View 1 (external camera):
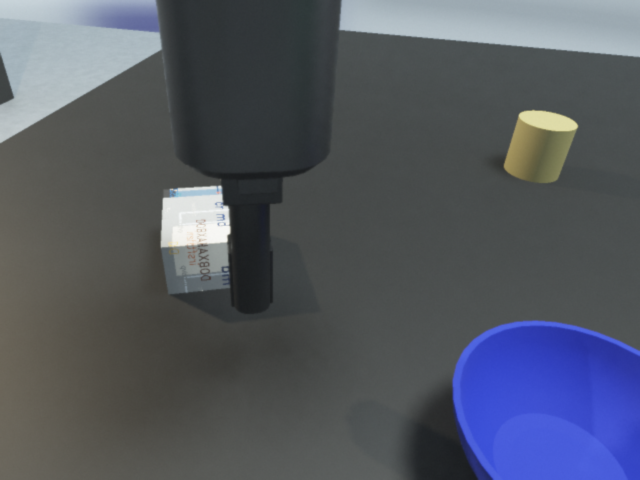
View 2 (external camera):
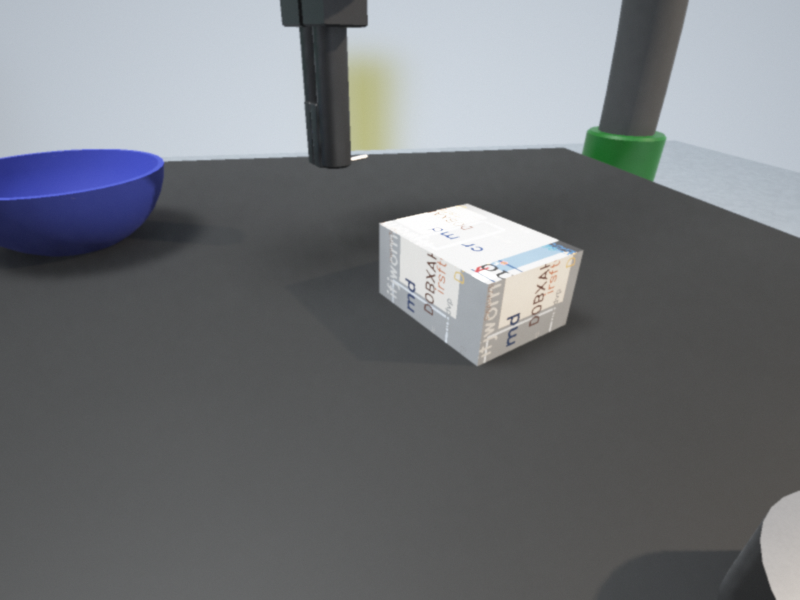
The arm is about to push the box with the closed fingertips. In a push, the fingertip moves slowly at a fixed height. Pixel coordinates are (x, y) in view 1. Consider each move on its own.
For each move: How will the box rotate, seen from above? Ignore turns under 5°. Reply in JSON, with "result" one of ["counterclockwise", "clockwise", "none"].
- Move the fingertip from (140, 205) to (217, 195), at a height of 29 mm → {"result": "clockwise"}
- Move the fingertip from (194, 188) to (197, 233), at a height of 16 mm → {"result": "counterclockwise"}
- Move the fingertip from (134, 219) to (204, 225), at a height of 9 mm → {"result": "clockwise"}
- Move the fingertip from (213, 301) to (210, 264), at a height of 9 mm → {"result": "none"}
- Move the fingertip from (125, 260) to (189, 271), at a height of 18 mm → {"result": "counterclockwise"}
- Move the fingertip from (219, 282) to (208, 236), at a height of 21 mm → {"result": "none"}
